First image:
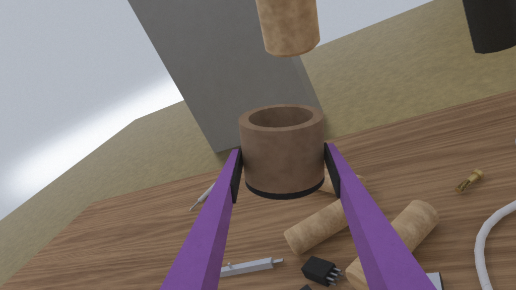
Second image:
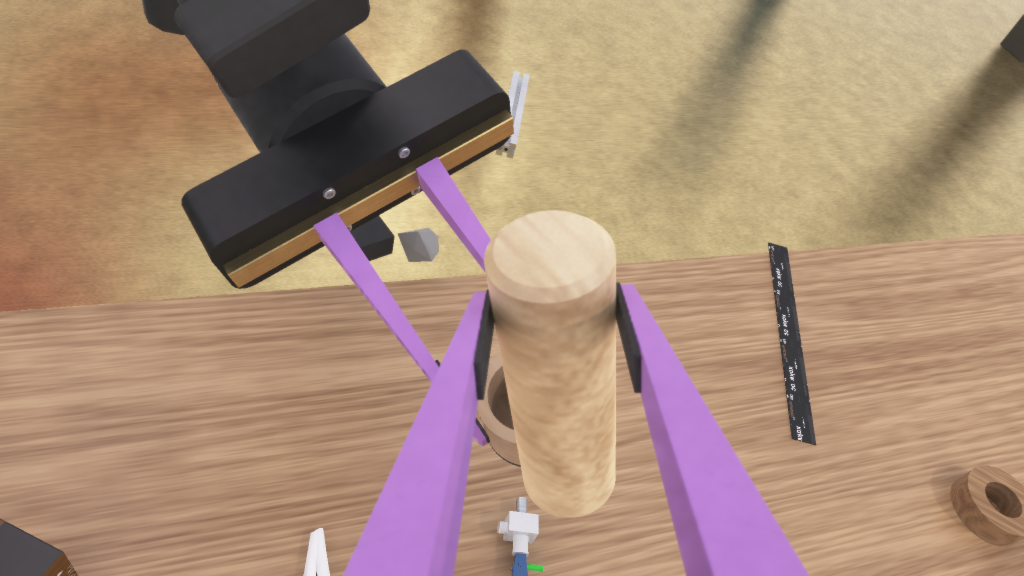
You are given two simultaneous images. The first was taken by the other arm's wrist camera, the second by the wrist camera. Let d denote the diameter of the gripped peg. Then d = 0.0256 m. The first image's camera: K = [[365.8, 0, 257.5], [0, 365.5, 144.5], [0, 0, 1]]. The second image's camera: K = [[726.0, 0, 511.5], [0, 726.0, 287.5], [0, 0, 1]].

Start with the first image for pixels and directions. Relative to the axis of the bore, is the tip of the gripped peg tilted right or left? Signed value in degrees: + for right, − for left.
+6
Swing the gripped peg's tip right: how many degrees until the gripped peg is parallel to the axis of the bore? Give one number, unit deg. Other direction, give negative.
-6
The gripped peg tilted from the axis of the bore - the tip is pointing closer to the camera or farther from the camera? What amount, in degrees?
13° farther
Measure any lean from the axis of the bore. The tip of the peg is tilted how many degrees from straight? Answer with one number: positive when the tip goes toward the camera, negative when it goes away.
-13°
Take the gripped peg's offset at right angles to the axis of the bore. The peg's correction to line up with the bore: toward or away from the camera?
Toward
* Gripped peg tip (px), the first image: (293, 47)
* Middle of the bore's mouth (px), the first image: (280, 116)
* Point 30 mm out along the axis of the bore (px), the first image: (275, 39)
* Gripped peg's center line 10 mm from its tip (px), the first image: (289, 26)
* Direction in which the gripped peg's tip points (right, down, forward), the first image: [0.20, 0.80, 0.57]
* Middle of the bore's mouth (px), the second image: (526, 393)
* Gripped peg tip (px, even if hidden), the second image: (569, 477)
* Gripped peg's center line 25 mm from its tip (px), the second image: (565, 428)
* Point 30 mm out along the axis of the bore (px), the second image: (520, 356)
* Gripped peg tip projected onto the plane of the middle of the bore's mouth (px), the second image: (569, 496)
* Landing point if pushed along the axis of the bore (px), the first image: (295, 92)
